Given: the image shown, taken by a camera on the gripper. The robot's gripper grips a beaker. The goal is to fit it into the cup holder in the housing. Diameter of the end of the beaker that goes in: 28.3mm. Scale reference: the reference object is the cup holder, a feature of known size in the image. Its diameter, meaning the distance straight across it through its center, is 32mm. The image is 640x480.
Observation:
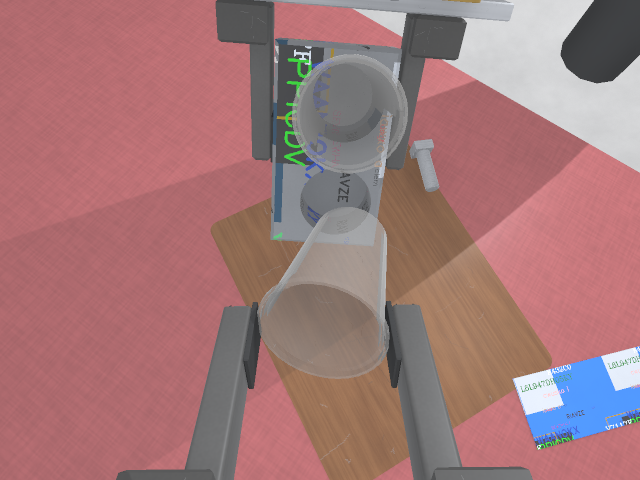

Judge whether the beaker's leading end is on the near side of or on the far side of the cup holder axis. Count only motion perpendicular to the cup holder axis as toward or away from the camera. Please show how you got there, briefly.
Tip at [350, 238], cup holder at [335, 202]
Gap along the axis ≈ 31.3 mm
Pushed straight in, it lands at [345, 207]
Its miss has a component of 6.2 px to the far side
Scale that way ≈ 2.06 px/mm
Offset = 6.2 / 2.06 = 3.0 mm
Answer: Far side

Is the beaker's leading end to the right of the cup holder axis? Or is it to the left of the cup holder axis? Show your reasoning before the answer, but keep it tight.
Tip at [350, 238], cup holder at [335, 202]
Gap along the axis ≈ 31.3 mm
Pushed straight in, it lands at [345, 207]
Its miss has a component of 9.7 px right
Scale that way ≈ 2.22 px/mm
Offset = 9.7 / 2.22 = 4.4 mm
Answer: Right

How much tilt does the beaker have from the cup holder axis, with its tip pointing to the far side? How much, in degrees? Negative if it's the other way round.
-6

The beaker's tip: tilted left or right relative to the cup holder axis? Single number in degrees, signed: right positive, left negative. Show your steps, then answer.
Tip at [350, 238]
50 mm back along its center line: [320, 333]
If it were straight, that would be at [362, 319]
The difference has a component of 42.9 px left
At about 3.5 px/mm, that's 42.9 / 3.5 = 12.3 mm
Its rear end leans asin(12.3 / 50) = 14° that way, so its tip points right
Answer: 14

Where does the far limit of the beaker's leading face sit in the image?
[354, 268]

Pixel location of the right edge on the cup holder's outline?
[370, 198]

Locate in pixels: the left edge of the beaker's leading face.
[315, 238]

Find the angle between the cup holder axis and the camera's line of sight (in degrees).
22°

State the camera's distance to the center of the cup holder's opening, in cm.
19.1 cm
